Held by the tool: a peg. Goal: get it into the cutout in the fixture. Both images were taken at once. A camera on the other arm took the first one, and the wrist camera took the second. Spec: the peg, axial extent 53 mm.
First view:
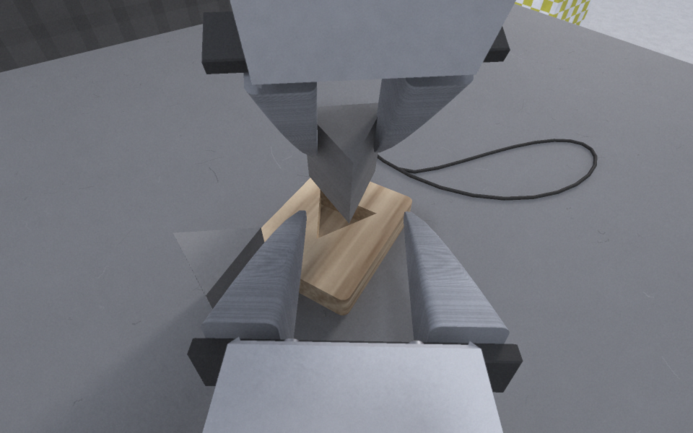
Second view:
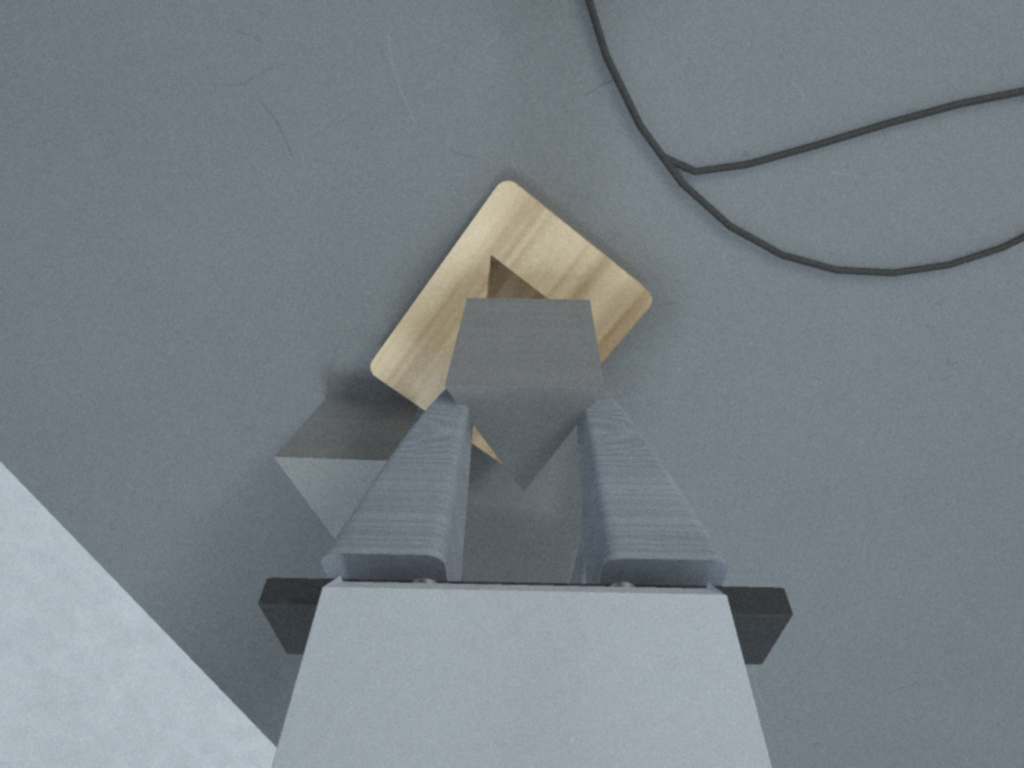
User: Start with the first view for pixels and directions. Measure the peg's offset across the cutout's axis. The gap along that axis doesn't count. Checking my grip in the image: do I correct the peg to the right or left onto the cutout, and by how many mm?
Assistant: Left, 4 mm
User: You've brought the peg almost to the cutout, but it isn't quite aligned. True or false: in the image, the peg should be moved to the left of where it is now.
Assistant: True
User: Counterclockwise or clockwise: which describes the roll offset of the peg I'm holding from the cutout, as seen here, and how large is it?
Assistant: Counterclockwise, 37.1°.
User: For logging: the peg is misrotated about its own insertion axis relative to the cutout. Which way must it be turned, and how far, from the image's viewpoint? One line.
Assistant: clockwise 37.1 degrees
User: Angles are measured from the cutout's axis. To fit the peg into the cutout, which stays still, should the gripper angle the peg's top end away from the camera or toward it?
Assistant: Angle the top end 12.3 degrees away from the camera.
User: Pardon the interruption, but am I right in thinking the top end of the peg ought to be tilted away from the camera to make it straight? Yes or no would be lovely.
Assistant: Yes
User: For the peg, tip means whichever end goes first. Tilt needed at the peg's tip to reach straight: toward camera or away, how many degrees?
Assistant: Toward, 12.3°
